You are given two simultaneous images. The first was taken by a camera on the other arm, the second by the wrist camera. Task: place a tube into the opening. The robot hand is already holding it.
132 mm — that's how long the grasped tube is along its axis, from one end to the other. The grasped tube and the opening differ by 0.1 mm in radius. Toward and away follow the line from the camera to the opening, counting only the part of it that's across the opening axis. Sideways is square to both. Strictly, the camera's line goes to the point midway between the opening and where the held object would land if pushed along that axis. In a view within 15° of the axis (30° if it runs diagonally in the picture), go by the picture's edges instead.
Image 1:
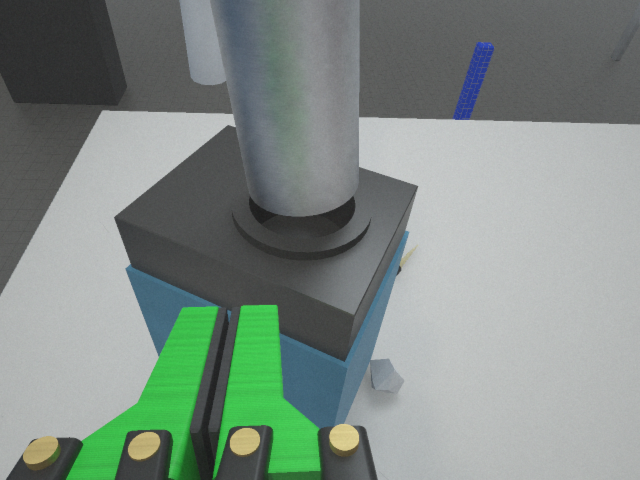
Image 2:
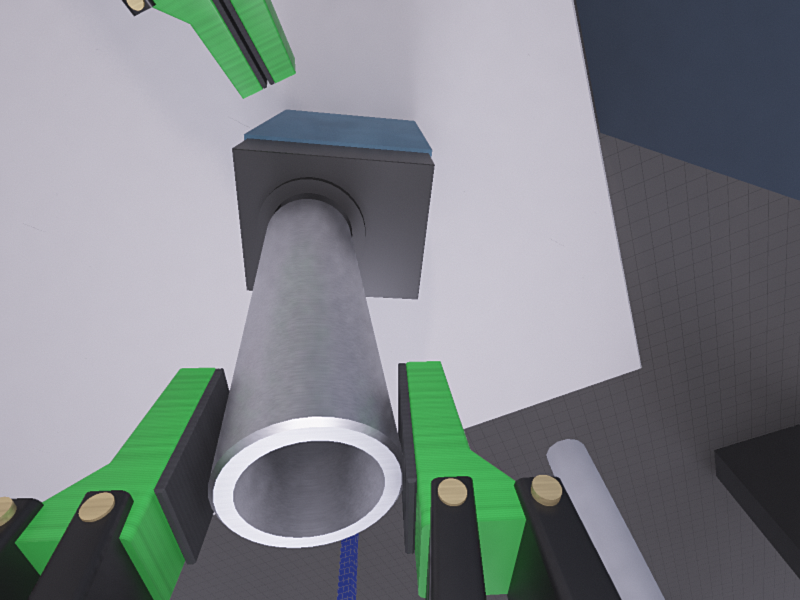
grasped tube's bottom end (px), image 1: (303, 181)
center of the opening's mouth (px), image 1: (302, 200)
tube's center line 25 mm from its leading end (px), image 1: (297, 115)
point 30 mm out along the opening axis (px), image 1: (306, 127)
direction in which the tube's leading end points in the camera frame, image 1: [0.06, 0.74, 0.67]
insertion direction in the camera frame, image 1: [-0.07, 0.70, 0.71]
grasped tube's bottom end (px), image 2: (309, 239)
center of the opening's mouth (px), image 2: (311, 233)
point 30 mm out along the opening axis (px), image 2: (302, 258)
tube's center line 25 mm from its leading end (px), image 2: (309, 262)
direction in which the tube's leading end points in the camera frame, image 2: [-0.18, -0.50, 0.85]
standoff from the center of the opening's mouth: 8.7 mm
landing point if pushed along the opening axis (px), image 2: (311, 233)
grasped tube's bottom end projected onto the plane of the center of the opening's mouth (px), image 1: (302, 200)
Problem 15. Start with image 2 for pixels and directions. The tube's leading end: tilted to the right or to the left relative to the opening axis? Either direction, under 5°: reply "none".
left
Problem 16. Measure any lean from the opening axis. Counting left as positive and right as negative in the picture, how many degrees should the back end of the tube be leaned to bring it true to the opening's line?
7.4°
